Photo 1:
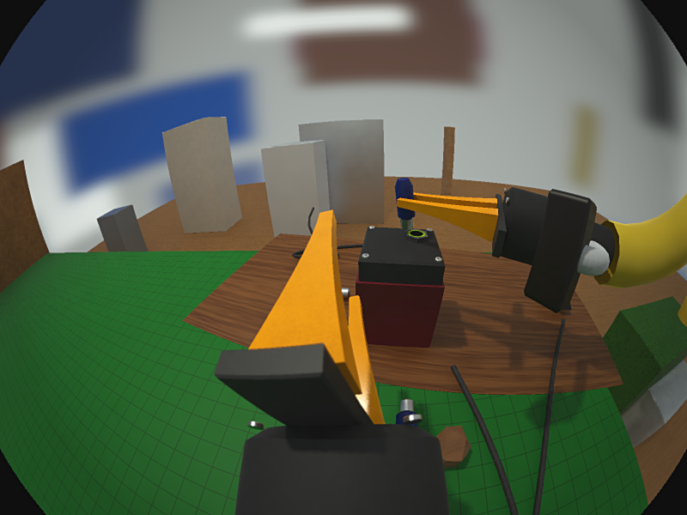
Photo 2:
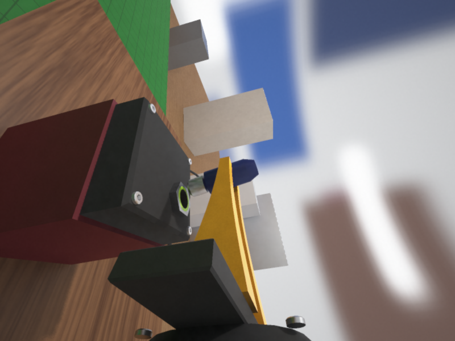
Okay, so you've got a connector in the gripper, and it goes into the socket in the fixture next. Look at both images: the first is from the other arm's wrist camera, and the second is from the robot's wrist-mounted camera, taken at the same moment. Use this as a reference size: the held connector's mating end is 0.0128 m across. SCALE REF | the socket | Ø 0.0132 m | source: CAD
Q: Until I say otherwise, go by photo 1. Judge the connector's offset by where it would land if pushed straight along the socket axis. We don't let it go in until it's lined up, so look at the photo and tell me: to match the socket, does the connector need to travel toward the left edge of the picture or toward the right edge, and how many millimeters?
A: Toward the right edge, 9 mm
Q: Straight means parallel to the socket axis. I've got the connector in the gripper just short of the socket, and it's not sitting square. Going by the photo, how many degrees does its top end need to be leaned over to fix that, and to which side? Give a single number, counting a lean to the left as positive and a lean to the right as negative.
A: -7°
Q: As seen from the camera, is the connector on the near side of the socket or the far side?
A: far
